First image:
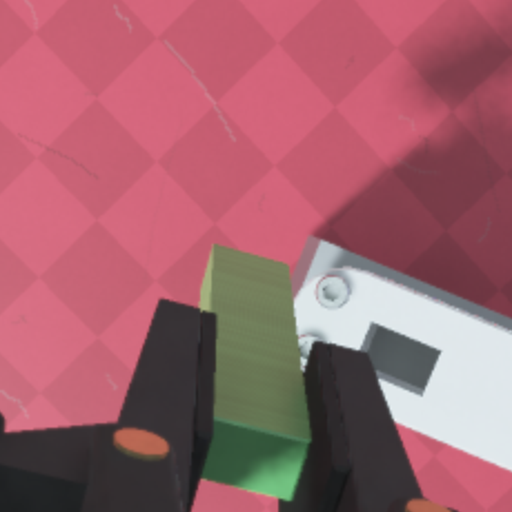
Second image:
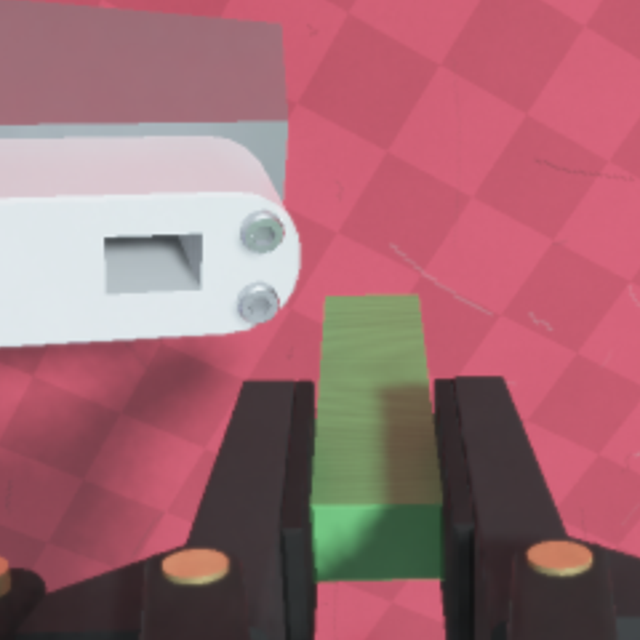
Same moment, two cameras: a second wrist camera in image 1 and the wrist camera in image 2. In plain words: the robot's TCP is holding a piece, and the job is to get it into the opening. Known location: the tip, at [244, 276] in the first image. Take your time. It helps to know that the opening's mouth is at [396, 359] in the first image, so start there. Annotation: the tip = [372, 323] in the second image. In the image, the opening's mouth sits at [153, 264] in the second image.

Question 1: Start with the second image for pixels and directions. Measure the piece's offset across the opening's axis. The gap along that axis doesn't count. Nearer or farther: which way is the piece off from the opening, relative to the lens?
Farther
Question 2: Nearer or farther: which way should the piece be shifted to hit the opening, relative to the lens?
Nearer
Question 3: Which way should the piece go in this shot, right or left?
It should go left.
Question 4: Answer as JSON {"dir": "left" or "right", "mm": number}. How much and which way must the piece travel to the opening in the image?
{"dir": "left", "mm": 21}
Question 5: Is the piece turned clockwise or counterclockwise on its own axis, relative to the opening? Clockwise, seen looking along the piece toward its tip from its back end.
Counterclockwise
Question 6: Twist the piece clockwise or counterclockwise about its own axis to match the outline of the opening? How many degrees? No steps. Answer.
Clockwise, 5 deg
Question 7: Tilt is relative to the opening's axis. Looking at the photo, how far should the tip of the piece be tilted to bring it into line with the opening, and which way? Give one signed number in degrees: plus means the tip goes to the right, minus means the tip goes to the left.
-10°
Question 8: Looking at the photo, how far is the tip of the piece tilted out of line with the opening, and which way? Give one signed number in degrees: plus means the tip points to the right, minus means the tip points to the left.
10°
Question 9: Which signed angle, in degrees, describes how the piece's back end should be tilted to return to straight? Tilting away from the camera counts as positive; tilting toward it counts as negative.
+19°
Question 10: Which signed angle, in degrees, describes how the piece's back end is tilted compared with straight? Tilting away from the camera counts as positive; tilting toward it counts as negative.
-19°
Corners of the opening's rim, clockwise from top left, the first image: [371, 321], [441, 350], [422, 396], [352, 367]
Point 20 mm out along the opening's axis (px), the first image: [385, 363]
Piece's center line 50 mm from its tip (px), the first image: [247, 402]
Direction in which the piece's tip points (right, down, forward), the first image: [-0.06, -0.45, 0.89]
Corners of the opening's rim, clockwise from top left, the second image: [104, 237], [202, 233], [201, 290], [105, 294]
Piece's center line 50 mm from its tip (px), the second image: [376, 476]
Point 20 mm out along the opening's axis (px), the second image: [186, 348]
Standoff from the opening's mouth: 11 mm
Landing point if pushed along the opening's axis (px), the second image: [347, 278]
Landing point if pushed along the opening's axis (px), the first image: [258, 278]
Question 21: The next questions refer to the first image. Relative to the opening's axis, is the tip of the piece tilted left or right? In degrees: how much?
Left, 11 deg
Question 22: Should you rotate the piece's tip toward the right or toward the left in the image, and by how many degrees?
Toward the right, 11°
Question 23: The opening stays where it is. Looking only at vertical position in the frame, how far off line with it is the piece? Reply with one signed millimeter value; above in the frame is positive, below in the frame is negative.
+13 mm
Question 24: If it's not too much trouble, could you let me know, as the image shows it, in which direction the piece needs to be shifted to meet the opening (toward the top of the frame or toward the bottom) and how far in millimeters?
Toward the bottom of the frame, 13 mm
